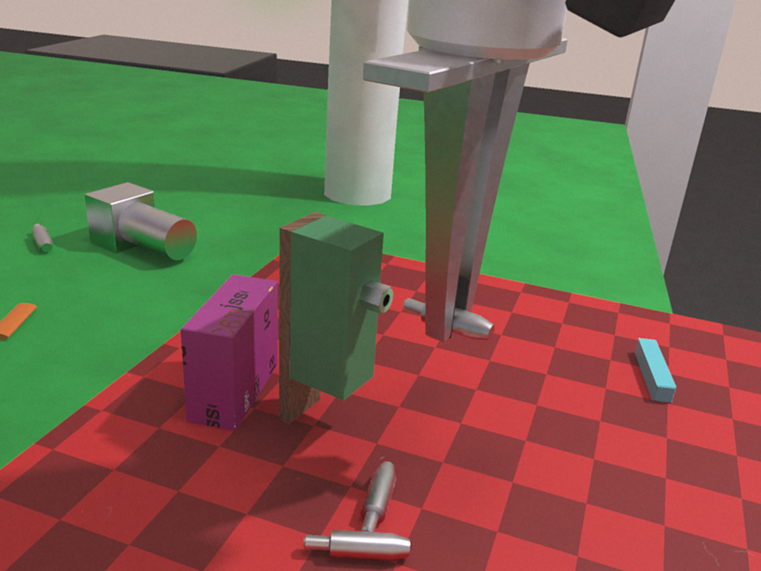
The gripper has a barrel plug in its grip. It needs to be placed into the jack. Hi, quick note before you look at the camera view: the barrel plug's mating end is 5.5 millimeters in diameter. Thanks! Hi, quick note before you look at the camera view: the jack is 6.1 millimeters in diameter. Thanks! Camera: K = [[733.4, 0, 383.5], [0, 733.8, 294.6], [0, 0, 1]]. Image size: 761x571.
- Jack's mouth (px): (386, 300)
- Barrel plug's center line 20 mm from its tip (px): (444, 316)
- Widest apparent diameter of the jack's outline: 14 px
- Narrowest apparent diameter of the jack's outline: 6 px
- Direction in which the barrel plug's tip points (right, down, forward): [-0.85, -0.29, 0.44]
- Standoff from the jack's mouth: 6.5 mm
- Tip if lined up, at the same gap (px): (398, 304)
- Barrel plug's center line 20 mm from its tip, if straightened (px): (444, 316)
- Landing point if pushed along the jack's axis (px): (393, 299)
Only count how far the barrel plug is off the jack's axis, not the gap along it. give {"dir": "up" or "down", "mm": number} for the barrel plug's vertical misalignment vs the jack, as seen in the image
{"dir": "up", "mm": 1.6}
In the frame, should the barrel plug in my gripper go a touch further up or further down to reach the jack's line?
down
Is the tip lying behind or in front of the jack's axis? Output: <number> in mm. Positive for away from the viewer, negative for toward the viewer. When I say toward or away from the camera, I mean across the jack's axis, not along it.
+6.3
